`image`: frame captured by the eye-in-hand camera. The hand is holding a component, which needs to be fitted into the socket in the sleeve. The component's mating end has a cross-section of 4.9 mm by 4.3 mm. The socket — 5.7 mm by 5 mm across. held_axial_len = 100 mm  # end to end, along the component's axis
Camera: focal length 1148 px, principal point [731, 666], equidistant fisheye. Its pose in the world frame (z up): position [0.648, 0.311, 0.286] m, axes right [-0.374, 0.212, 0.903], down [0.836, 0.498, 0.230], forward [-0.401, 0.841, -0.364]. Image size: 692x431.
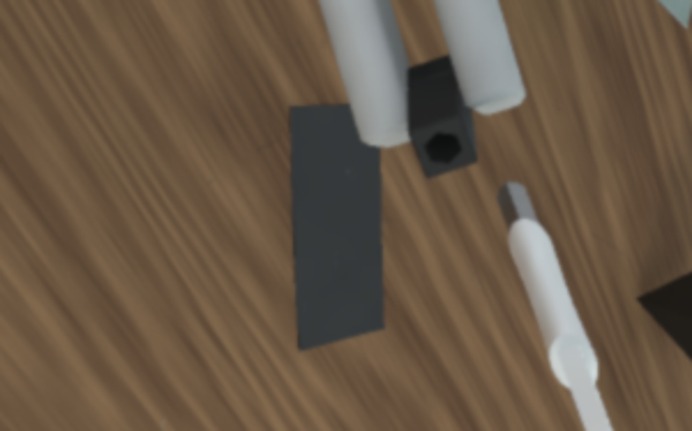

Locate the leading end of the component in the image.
[508, 187]
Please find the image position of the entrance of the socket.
[443, 148]
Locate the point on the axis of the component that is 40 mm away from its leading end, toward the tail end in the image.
[585, 393]
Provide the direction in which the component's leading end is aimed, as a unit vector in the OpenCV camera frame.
[-0.35, -0.88, 0.33]
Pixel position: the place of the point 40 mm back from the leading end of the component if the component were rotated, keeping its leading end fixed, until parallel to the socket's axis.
[536, 358]
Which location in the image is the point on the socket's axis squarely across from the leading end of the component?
[443, 158]
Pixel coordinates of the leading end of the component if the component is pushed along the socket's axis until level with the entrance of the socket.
[507, 176]
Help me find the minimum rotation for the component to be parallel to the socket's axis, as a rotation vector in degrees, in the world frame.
[8, 5, -11]
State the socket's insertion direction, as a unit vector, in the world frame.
[-0.81, 0.00, -0.58]
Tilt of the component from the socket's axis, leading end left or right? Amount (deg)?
left, 8 degrees
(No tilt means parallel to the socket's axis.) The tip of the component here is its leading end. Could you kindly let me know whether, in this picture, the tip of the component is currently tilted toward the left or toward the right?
The tip is tilted toward the left.
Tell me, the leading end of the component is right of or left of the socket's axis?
right
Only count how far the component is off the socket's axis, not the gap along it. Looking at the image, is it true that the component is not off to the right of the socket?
No
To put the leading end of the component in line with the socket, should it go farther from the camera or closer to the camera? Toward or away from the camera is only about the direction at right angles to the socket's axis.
closer
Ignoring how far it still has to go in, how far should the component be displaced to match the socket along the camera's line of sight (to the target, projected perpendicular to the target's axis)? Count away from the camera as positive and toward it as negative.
-6.5 mm
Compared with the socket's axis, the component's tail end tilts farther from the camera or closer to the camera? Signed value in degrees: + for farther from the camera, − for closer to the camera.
12
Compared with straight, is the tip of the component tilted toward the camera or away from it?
The tip is tilted 12° toward the camera.
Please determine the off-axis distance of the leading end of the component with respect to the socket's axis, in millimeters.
10.9 mm
